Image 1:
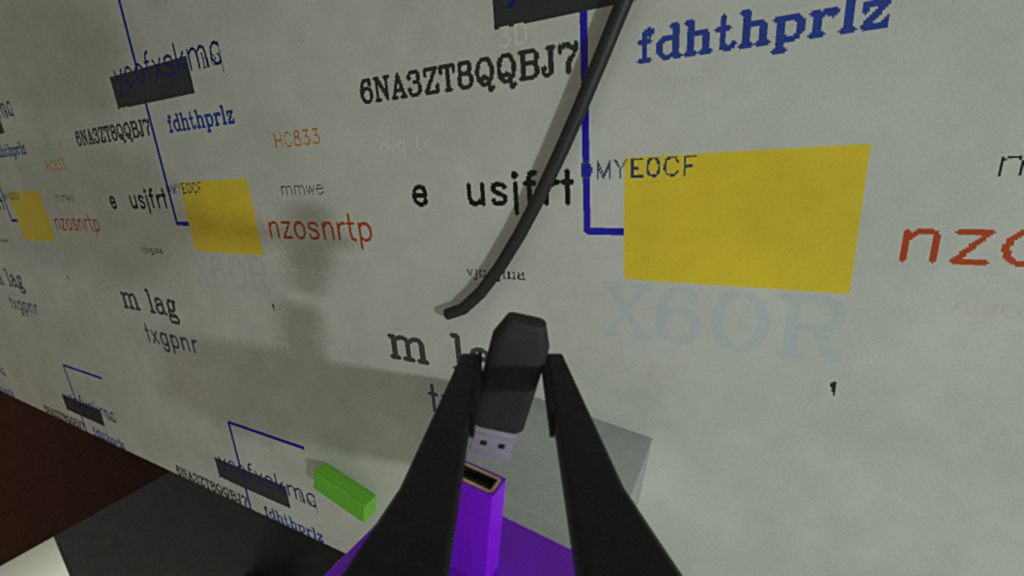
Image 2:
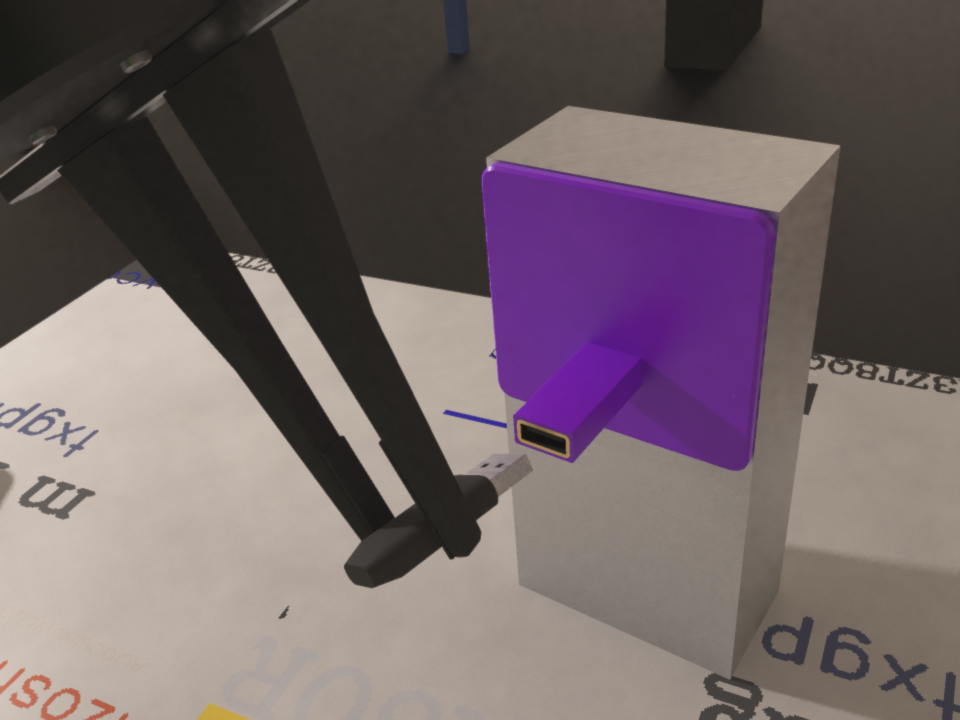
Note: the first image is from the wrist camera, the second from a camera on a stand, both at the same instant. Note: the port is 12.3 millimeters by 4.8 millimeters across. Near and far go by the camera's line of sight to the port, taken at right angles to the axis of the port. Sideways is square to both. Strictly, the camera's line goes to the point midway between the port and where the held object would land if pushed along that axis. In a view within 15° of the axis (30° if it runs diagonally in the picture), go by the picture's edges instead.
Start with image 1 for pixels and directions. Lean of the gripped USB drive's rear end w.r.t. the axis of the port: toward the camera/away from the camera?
toward
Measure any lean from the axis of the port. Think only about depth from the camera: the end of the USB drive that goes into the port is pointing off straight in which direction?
Away from the camera
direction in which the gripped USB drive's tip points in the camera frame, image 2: [0.70, -0.44, 0.56]
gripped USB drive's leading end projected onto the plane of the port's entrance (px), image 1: [486, 477]
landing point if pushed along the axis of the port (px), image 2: [533, 440]
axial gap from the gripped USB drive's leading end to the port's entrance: 8.7 mm
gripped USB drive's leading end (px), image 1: [488, 453]
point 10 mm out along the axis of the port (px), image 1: [478, 449]
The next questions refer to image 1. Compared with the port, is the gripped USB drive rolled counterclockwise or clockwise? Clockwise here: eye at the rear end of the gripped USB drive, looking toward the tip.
counterclockwise
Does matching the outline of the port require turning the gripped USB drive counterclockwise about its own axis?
no
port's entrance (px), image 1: [476, 477]
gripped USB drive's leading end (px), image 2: [513, 461]
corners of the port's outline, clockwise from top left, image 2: [520, 422], [565, 438], [566, 455], [521, 438]
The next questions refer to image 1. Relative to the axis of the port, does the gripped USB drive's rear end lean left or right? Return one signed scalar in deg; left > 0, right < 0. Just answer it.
-9
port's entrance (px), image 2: [543, 438]
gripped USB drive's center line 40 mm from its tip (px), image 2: [380, 559]
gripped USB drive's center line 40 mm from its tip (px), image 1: [521, 338]
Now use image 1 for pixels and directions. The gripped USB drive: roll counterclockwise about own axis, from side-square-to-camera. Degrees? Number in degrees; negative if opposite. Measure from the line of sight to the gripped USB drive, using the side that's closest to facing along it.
8
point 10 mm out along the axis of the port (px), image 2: [519, 463]
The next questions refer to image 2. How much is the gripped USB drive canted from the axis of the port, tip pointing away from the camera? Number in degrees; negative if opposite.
-6
